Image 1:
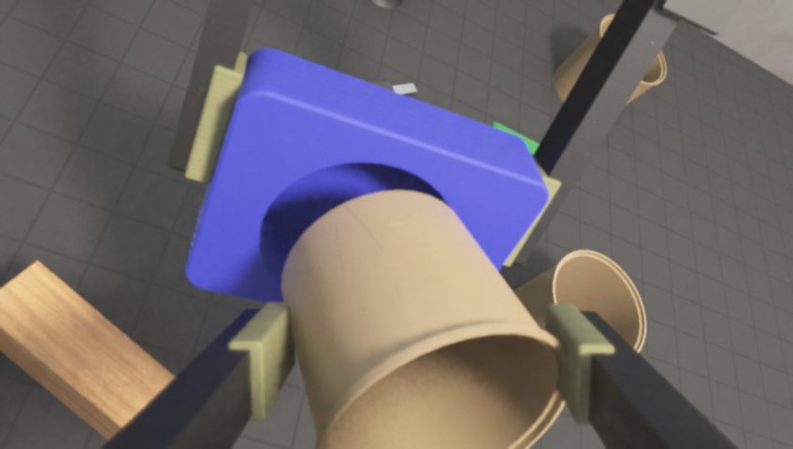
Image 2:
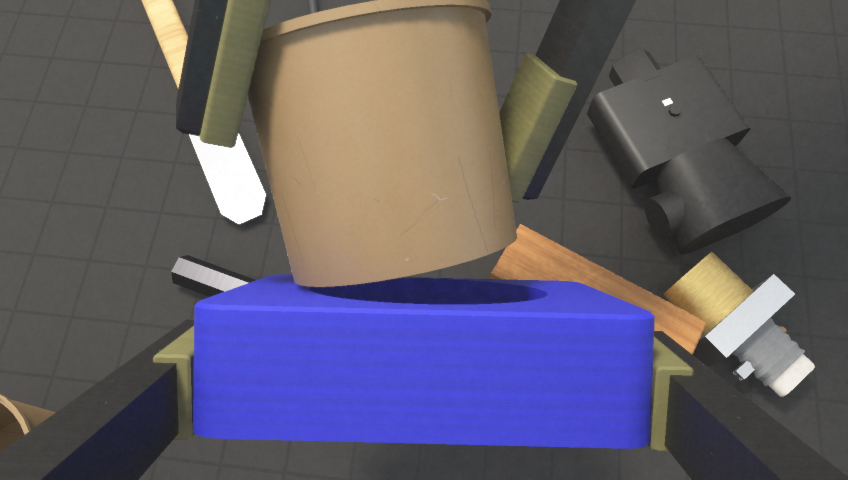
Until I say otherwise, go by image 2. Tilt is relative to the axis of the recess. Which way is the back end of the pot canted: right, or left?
It's canted left.

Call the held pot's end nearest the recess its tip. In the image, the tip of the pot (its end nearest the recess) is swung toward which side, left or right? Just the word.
right

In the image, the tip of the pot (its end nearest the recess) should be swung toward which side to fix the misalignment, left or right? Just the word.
left

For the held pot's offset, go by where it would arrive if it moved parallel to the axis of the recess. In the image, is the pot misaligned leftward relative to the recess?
Yes

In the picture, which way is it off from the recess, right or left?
left

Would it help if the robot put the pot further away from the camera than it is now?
No

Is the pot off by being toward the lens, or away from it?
Away from the lens, 1.2 mm.

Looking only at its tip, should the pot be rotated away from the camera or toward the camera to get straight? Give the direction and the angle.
Toward the camera, 6°

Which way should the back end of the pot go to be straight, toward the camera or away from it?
Away from the camera, by 6°.

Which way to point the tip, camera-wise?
Toward the camera.
